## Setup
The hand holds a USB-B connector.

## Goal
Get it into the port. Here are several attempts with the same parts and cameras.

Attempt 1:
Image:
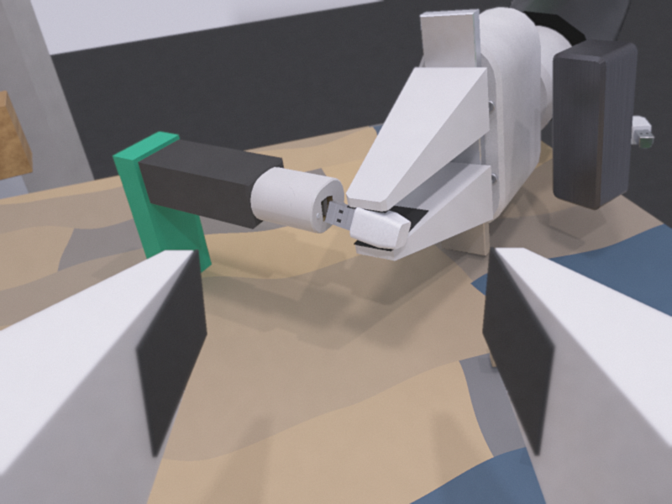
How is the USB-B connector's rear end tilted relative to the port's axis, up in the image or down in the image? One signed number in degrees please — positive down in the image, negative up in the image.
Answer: 6
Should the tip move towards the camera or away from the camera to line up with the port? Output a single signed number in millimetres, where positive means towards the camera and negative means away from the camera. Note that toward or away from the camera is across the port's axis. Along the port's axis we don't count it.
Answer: -1
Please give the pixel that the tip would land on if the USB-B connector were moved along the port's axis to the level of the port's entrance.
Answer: (325, 209)
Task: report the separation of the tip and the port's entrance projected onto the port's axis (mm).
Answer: 3 mm

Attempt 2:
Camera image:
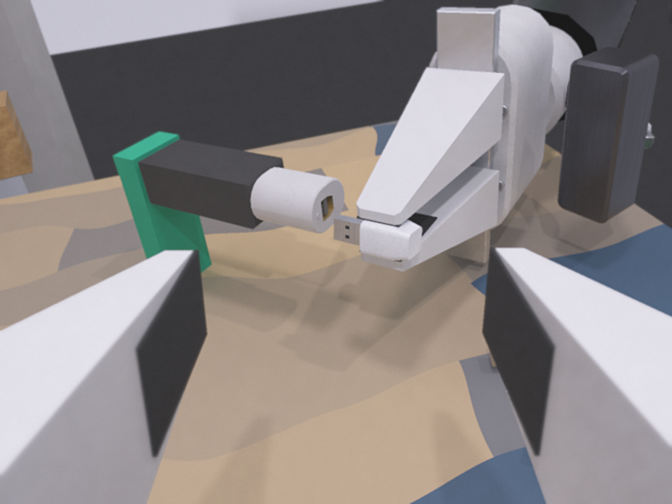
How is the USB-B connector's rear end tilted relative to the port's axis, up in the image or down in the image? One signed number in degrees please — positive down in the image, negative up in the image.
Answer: 0
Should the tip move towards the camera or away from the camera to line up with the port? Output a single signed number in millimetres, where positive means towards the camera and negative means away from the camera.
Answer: -9
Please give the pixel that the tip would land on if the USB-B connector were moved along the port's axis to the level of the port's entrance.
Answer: (311, 219)
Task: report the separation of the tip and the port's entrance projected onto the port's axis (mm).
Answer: 12 mm

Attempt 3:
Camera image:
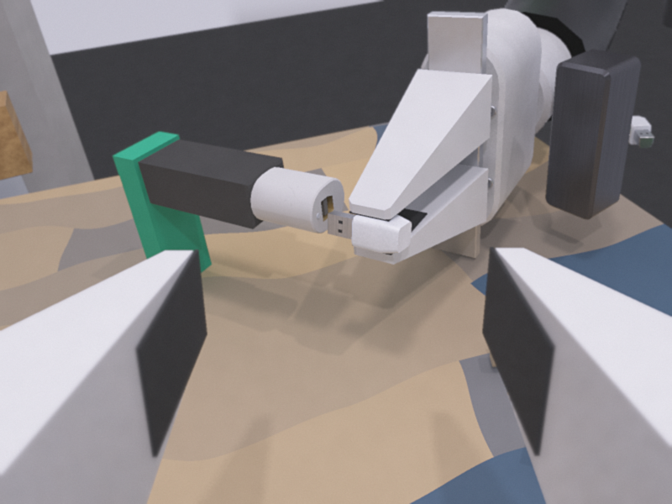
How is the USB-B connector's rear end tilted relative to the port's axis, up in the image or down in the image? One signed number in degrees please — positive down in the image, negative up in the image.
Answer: 0
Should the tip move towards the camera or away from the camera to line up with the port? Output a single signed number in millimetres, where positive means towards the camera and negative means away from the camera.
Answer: -2
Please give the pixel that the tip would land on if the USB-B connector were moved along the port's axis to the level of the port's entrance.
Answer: (322, 218)
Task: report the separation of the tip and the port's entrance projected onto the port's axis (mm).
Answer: 5 mm

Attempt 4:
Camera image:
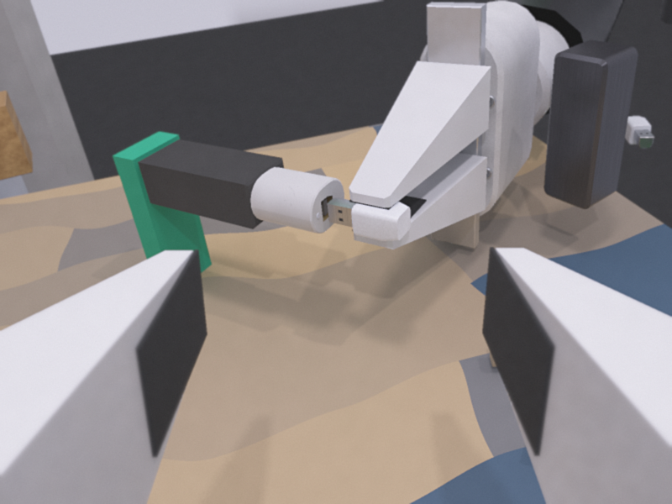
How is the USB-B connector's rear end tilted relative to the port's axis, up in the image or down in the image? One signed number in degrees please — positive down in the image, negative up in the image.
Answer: 0
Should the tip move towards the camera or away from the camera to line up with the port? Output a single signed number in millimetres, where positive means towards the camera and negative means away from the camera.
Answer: 0
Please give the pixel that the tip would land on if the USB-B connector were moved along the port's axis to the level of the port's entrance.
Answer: (327, 207)
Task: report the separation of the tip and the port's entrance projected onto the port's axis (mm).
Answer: 2 mm

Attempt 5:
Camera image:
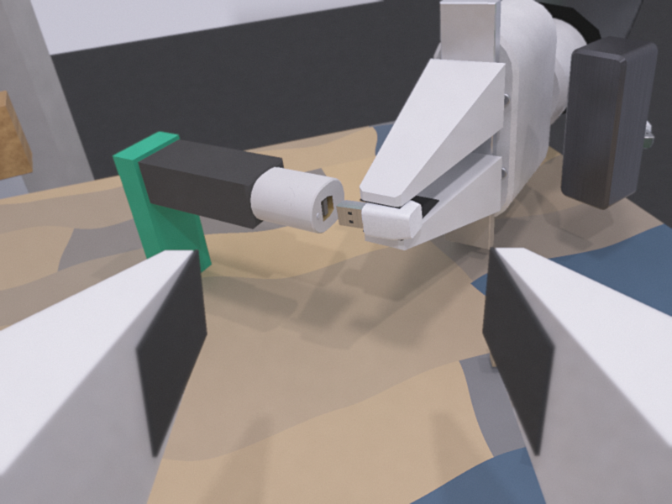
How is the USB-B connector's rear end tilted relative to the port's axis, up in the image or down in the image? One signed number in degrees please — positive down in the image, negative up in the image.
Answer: -4
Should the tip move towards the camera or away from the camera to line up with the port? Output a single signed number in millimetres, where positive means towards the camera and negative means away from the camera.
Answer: -1
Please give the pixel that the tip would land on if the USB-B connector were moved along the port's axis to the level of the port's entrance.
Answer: (325, 207)
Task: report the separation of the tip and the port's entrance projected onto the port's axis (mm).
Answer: 7 mm

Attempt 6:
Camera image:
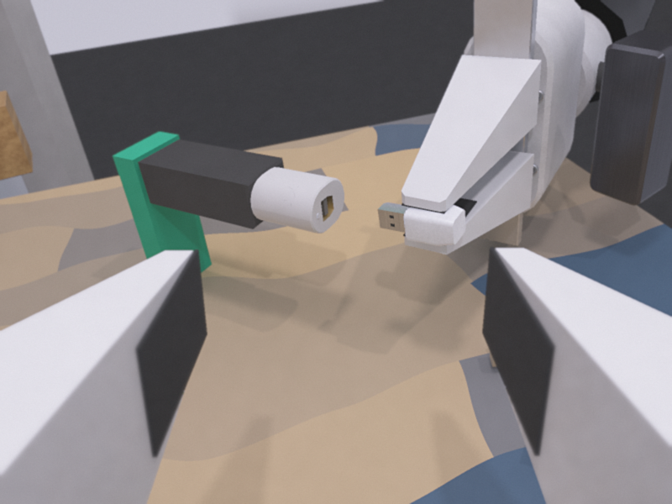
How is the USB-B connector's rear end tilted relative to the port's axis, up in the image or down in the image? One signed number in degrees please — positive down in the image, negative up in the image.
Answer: -2
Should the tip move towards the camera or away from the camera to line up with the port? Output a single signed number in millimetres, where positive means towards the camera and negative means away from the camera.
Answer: 4
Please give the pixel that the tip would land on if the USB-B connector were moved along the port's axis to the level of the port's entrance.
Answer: (333, 203)
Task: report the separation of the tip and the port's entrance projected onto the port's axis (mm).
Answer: 22 mm

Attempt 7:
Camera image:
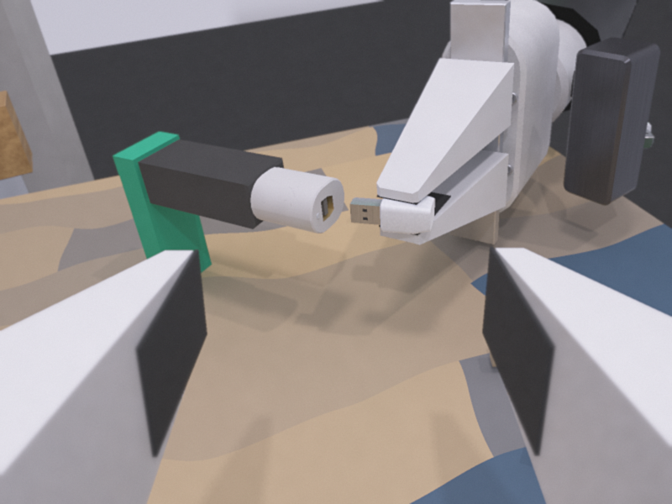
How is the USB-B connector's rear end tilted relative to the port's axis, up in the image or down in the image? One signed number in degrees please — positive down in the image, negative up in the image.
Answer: -7
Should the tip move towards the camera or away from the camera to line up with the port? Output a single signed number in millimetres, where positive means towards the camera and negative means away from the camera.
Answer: 2
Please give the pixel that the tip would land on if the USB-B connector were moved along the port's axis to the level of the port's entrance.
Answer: (331, 204)
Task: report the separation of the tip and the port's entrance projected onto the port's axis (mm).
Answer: 9 mm

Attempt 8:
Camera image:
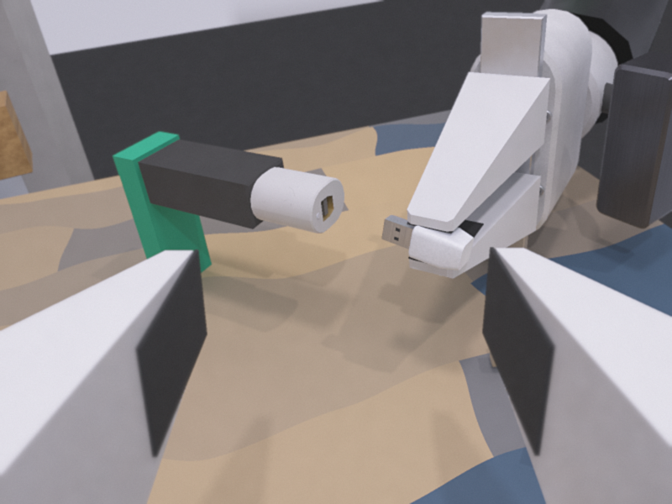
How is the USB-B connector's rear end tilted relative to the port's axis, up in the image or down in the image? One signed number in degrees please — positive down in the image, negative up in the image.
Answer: 7
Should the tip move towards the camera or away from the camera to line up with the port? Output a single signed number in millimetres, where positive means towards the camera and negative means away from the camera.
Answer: -3
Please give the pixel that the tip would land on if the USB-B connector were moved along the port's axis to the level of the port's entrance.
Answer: (322, 211)
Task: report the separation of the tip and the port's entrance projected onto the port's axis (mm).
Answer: 28 mm
